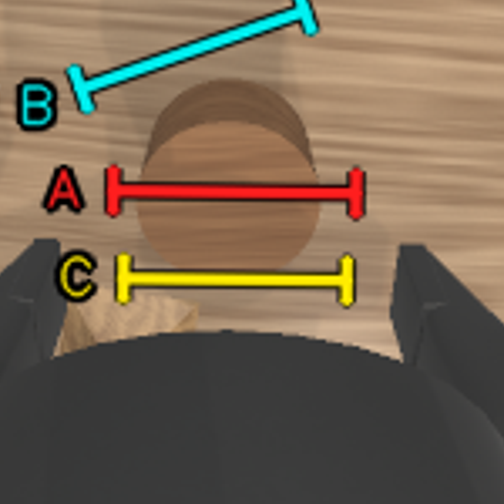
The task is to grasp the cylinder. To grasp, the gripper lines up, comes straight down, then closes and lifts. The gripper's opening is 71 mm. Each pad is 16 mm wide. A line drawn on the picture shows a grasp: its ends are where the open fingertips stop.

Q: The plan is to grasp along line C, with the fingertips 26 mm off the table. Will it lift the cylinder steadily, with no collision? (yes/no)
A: no
